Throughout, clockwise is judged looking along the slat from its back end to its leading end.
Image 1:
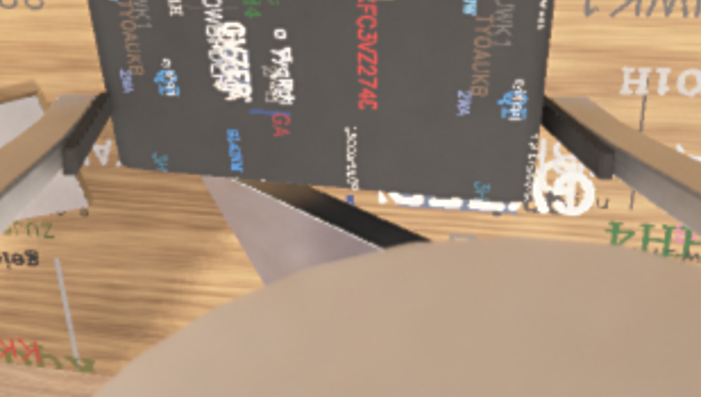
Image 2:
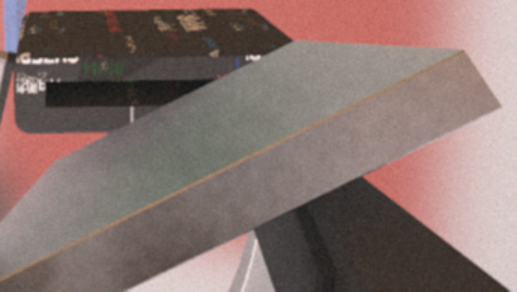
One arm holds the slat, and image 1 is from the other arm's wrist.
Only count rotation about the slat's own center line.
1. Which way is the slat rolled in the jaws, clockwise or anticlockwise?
anticlockwise
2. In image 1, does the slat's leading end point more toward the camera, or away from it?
toward
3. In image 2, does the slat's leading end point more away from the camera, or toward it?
away
